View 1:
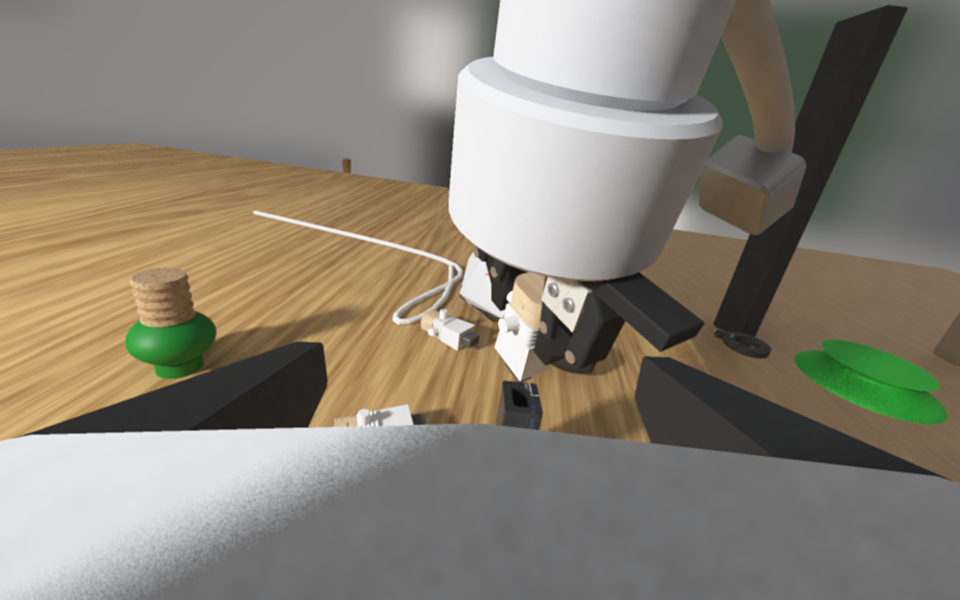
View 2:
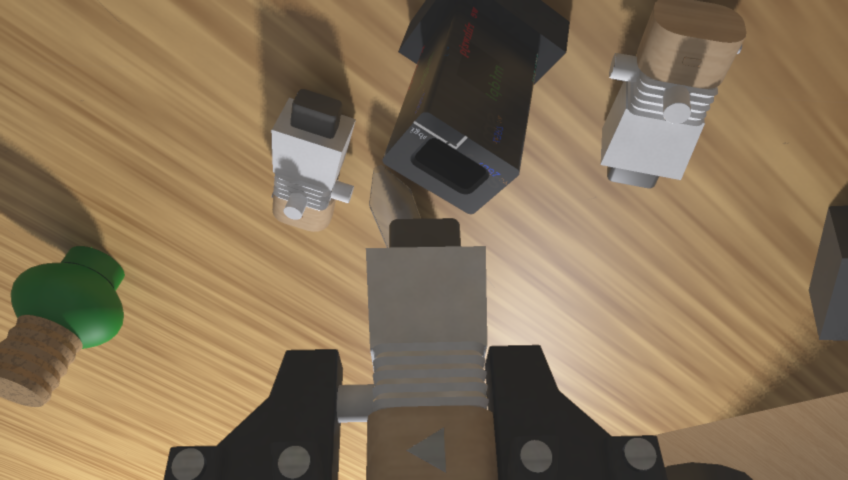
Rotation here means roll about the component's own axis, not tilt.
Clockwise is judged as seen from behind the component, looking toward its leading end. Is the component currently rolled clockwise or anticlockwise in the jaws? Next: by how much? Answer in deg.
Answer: 0°

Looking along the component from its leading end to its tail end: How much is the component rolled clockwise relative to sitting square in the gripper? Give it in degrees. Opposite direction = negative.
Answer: 0

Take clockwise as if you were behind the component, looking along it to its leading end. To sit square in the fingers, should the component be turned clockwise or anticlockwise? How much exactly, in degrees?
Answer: 0°
